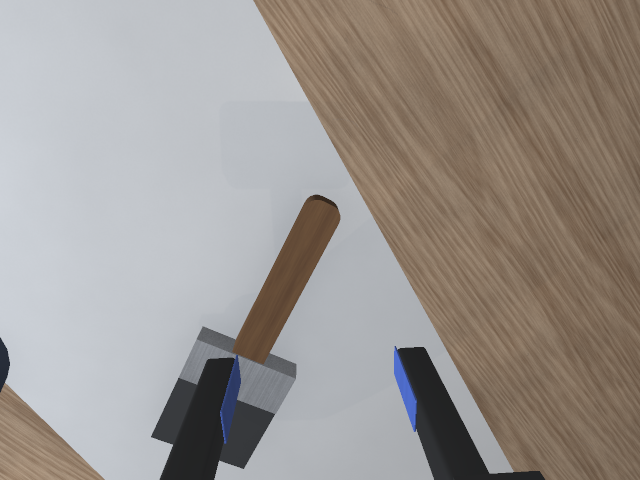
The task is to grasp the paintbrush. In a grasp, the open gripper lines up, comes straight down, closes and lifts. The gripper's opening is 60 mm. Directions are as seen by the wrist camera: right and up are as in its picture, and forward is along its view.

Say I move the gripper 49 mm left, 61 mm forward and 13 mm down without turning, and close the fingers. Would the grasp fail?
No.

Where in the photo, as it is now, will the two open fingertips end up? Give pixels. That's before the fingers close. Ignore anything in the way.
[173, 355] and [283, 349]

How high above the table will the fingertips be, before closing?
6 mm
